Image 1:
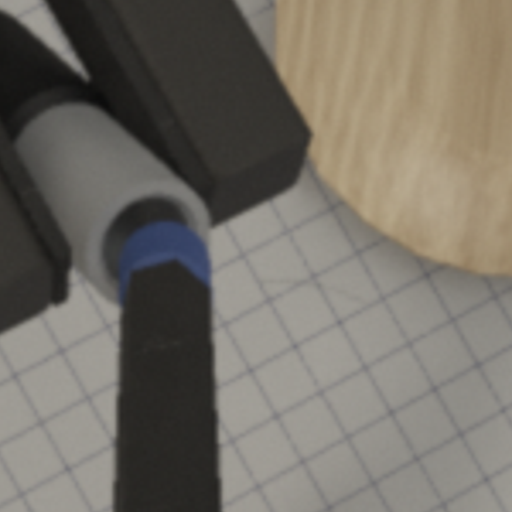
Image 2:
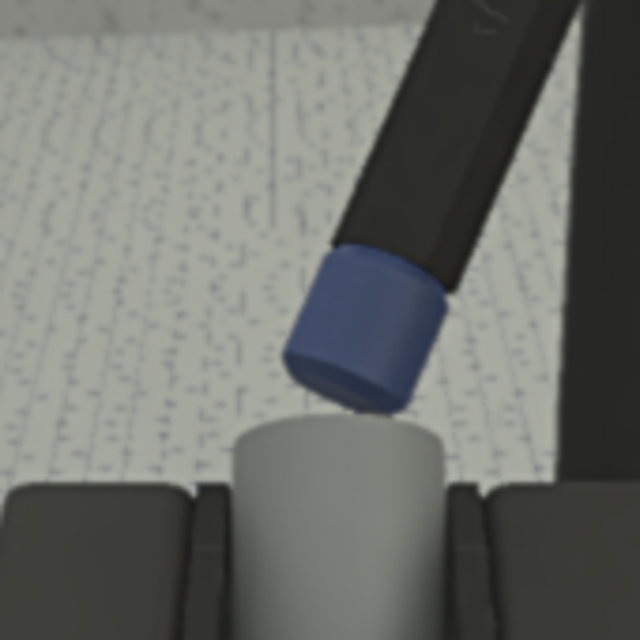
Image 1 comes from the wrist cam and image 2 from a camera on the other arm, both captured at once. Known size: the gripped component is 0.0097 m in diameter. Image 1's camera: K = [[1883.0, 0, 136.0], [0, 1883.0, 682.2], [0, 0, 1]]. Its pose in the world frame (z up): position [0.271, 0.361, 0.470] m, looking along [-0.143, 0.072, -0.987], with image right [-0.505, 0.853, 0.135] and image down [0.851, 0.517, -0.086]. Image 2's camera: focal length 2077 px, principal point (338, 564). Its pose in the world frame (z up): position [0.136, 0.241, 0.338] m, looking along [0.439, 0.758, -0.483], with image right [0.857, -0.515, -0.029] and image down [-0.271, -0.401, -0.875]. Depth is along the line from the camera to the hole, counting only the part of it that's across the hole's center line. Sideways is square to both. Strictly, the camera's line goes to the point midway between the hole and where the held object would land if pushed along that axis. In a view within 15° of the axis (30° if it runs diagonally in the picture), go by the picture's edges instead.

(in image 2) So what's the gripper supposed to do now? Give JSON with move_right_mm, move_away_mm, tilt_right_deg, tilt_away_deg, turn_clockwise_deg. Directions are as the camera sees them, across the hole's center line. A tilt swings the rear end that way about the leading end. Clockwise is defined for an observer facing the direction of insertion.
{"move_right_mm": 0.1, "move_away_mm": 0.0, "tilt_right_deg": -23, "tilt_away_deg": 10, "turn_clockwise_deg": 0}
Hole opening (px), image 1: (149, 246)
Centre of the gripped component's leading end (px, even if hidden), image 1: (165, 261)
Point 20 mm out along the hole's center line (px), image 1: (232, 327)
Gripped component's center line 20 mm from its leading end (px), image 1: (165, 346)
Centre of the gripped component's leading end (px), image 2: (338, 395)
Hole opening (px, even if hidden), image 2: (338, 449)
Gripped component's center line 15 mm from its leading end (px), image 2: (421, 202)
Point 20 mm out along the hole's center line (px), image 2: (338, 186)
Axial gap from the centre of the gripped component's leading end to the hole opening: 4.0 mm
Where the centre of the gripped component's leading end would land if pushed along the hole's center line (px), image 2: (338, 449)
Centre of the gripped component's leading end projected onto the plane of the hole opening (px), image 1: (149, 246)
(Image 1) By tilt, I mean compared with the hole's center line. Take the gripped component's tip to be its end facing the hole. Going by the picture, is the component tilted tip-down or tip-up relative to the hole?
tip-up
